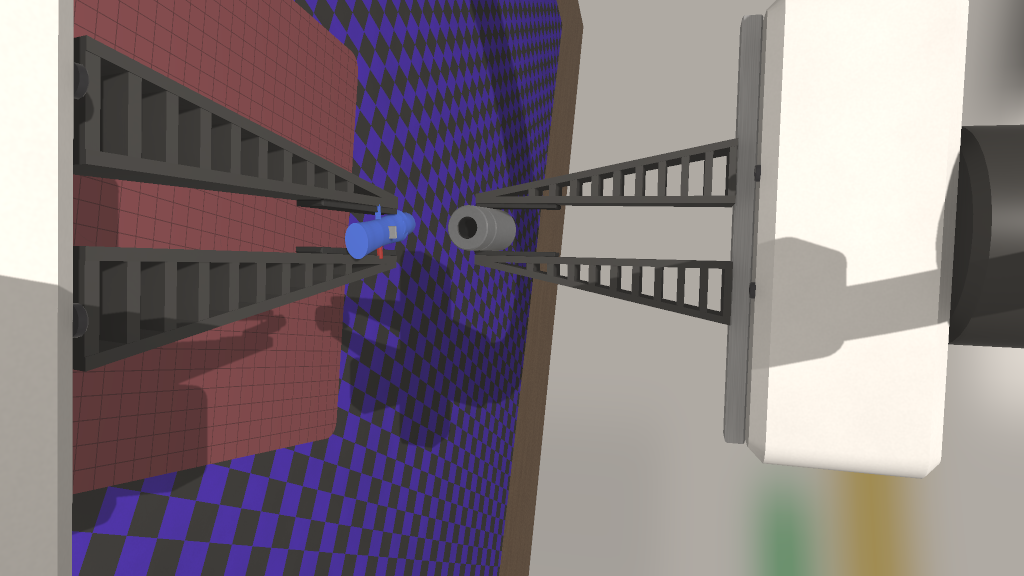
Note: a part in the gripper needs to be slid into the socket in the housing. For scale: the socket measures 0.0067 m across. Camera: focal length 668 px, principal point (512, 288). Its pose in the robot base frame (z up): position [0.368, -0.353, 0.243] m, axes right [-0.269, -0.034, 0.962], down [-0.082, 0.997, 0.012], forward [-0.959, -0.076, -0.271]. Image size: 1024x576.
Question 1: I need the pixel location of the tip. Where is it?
(405, 223)
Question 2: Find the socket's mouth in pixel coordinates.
(467, 227)
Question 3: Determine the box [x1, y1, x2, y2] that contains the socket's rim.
[458, 217, 476, 238]
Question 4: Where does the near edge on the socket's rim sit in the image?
(476, 228)
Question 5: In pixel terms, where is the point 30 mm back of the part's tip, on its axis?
(359, 239)
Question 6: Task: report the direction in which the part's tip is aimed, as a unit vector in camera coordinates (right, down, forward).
[0.21, -0.22, 0.95]
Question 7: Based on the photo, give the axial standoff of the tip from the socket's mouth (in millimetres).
29.3 mm
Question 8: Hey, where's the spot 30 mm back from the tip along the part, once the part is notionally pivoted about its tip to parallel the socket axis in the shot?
(338, 217)
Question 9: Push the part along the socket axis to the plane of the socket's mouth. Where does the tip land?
(453, 227)
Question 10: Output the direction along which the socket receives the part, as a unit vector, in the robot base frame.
[-0.98, -0.13, 0.13]
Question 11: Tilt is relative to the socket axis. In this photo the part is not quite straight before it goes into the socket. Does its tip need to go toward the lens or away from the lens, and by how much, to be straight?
Toward the lens, 12°
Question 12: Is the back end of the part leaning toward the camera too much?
Yes
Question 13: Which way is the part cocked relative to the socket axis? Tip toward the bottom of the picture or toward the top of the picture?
Up
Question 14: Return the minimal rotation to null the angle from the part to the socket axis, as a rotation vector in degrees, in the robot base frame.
[-3, 10, -10]
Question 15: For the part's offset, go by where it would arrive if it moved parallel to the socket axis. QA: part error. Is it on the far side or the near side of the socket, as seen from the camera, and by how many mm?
Far side, 4.9 mm
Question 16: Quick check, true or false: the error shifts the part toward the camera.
False
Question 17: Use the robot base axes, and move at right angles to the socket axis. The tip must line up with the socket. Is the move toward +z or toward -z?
+z
